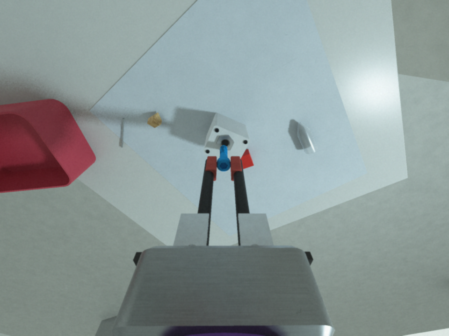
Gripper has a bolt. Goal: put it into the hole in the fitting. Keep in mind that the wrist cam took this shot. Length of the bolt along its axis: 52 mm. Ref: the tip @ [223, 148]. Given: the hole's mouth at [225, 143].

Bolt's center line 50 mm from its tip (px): [223, 165]
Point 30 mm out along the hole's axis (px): [225, 154]
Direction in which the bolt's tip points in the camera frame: [-0.01, -0.48, 0.88]
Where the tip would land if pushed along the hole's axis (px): [223, 147]

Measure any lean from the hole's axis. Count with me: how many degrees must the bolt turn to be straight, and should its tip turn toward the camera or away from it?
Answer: 5 degrees, toward the camera.

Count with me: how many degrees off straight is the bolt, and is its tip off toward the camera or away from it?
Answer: 5 degrees, away from the camera.
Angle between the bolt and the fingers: 7 degrees

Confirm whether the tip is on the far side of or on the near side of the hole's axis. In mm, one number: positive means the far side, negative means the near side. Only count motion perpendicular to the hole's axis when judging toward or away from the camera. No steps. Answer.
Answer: 5.9

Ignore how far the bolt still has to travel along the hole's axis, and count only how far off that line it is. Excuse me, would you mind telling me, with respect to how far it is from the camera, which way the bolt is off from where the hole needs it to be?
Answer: Too far from the camera
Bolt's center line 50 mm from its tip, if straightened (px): [223, 168]

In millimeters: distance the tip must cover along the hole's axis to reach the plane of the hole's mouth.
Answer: Hard to tell from this far: about 0 to 13 mm. A closer look would help.
